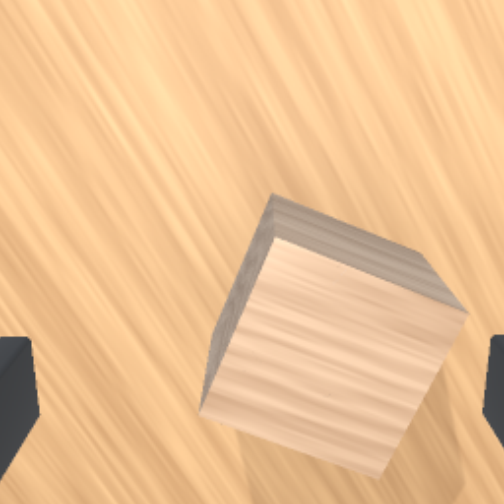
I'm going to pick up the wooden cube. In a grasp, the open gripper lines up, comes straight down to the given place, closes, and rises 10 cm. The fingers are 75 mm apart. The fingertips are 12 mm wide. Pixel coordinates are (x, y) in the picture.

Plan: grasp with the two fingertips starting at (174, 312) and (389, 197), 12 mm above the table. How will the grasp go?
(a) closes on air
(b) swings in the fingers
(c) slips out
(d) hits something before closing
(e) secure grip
c
